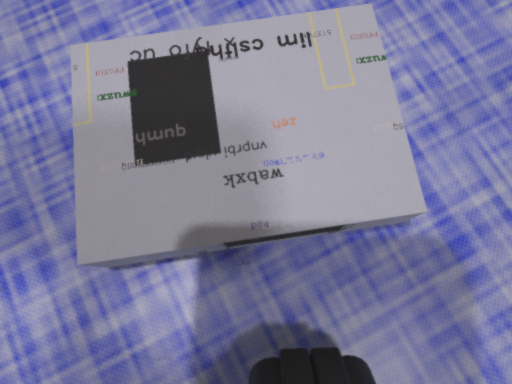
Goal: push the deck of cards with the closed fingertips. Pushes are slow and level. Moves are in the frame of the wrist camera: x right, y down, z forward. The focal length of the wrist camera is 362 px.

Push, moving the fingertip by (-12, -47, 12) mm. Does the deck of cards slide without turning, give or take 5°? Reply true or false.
true

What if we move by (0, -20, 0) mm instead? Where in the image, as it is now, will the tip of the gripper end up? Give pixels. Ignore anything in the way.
(308, 294)

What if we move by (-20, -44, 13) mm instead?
(224, 190)

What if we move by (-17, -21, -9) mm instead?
(228, 301)
